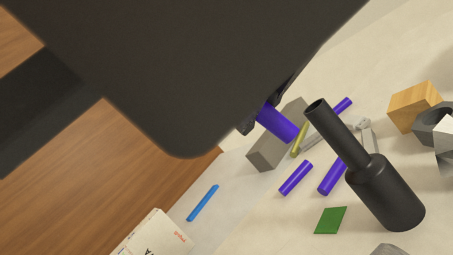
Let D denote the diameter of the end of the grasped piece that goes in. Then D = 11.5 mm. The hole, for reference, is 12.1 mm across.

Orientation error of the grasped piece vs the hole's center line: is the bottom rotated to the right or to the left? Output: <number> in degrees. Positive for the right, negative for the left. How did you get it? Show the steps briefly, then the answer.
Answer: Bottom at [292, 136]
20 mm back along its center line: [262, 112]
If it were straight, that would be at [268, 107]
The difference has a component of 7.4 px to the left
At about 1.96 px/mm, that's 7.4 / 1.96 = 3.8 mm
Its upper end leans asin(3.8 / 20) = 11° that way, so its bottom points to the right
Answer: 11
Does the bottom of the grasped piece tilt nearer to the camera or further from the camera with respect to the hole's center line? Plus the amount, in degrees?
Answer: 4° nearer
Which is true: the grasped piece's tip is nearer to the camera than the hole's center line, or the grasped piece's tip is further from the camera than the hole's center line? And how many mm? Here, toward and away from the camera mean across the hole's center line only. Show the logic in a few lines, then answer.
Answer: Bottom at [292, 136], hole at [313, 106]
Gap along the axis ≈ 1.2 mm
Pushed straight in, it lands at [293, 138]
Its miss has a component of 13.1 px nearer to the camera
Scale that way ≈ 0.54 px/mm
Offset = 13.1 / 0.54 = 24.3 mm
Answer: 24.3 mm nearer
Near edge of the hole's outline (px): [315, 108]
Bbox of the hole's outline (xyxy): [305, 99, 322, 112]
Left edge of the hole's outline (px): [305, 112]
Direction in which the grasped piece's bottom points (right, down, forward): [0.78, 0.62, 0.04]
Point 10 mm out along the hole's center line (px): [303, 93]
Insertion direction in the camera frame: [0.66, 0.74, 0.14]
